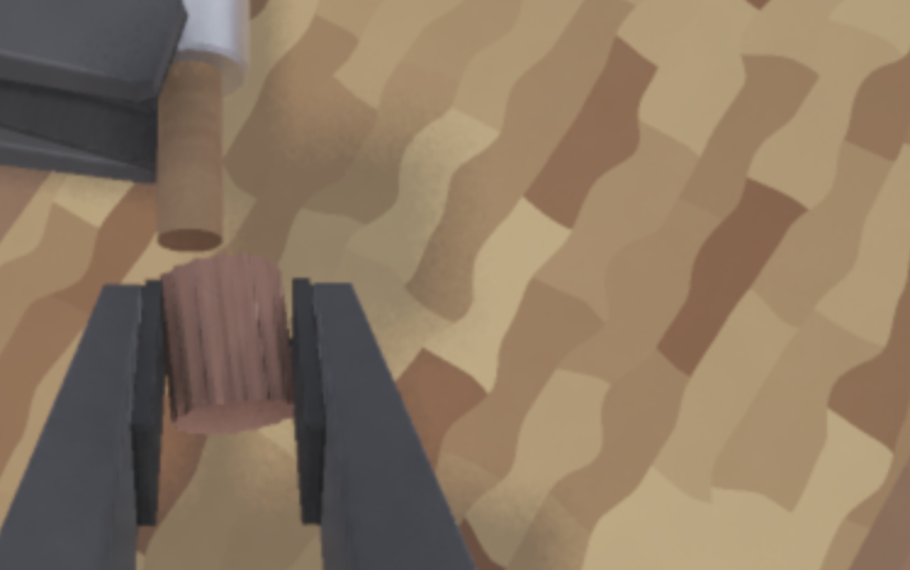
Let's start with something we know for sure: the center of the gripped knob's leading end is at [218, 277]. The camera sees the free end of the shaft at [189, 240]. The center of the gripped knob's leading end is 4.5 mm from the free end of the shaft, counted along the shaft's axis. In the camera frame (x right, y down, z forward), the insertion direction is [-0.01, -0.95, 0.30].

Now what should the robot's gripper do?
Tilt the gripped knob's rear end 7° to the left, pivoting on its leading end. Shift the gripped knob 3 mm to the left and 1 mm toward the viewer. Then guide it straight on.
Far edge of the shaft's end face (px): [190, 252]
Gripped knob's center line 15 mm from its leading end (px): [233, 396]
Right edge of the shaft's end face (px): [222, 241]
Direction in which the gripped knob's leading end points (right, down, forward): [-0.12, -0.94, 0.32]
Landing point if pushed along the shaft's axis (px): [218, 243]
